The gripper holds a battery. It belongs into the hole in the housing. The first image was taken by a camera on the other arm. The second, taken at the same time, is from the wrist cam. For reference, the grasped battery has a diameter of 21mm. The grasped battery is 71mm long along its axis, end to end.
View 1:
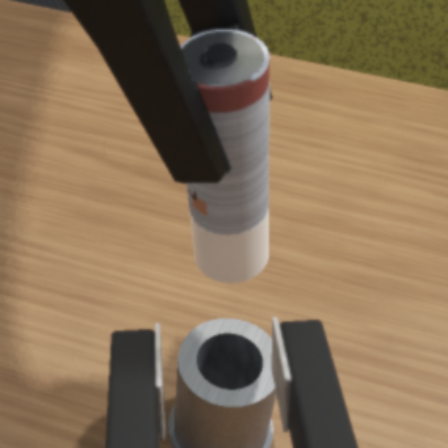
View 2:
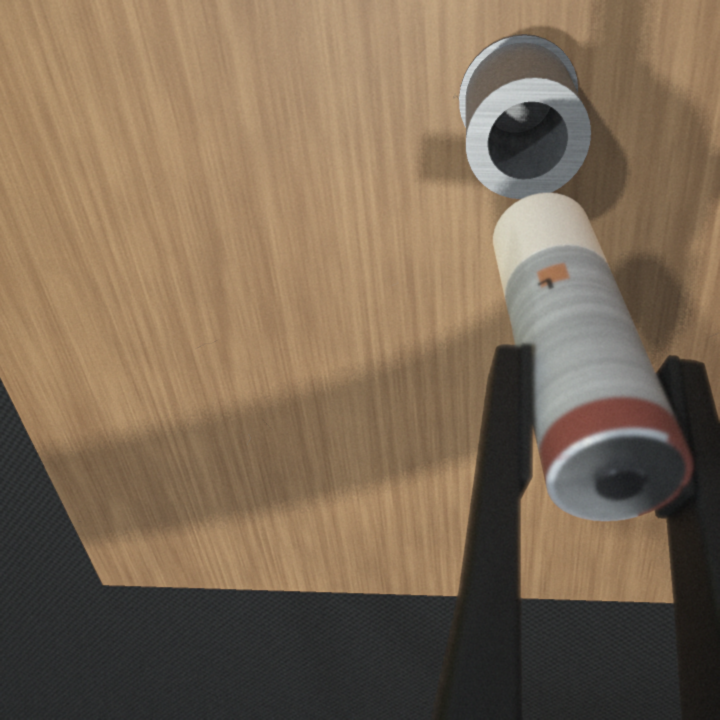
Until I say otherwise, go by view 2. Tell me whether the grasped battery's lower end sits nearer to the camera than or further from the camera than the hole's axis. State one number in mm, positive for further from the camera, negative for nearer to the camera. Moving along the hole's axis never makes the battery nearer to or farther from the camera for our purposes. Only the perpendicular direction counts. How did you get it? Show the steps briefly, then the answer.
View 2: tip at (540, 234), hole at (527, 141)
View 1: tip at (231, 253), hole at (229, 360)
Let g be the gap along the axis, d the offset away from view 2's camera, and s the offset to the right in view 2
s ≈ -1.6 mm
In view 2 it looks 20.2 mm out along the axis: 0.33 g + 0.94 d + 0.01 s = 20.2
In view 1 it looks 29.4 mm out along the axis: 0.56 g - 0.07 d - 0.83 s = 29.4
Solving: g = 50.6 mm, d = 3.7 mm
=> 3.7
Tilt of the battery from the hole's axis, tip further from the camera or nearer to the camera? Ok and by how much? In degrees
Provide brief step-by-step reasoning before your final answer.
If it were straight, the battery would be seen about 26° from end-on
It's seen about 33° from end-on
Its back end leans 33 - 26 = 7° further from the camera, so its tip points nearer to the camera
=> nearer, 7 deg
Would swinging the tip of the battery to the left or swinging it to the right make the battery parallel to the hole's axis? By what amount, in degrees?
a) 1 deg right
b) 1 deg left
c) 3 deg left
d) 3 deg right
d
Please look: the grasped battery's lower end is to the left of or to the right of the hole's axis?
left
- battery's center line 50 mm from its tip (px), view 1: (224, 124)
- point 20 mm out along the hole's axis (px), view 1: (234, 324)
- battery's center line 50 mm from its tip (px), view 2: (589, 387)
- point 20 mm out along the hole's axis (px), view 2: (533, 167)
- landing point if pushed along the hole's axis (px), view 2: (524, 155)
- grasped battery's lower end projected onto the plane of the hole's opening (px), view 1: (219, 355)
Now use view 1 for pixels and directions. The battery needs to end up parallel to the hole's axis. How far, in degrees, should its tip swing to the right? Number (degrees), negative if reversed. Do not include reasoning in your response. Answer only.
-6
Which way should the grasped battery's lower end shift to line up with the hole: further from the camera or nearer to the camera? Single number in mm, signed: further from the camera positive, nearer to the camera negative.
-1.3
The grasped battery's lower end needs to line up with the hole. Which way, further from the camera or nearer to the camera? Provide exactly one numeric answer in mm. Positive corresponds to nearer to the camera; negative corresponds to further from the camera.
1.3
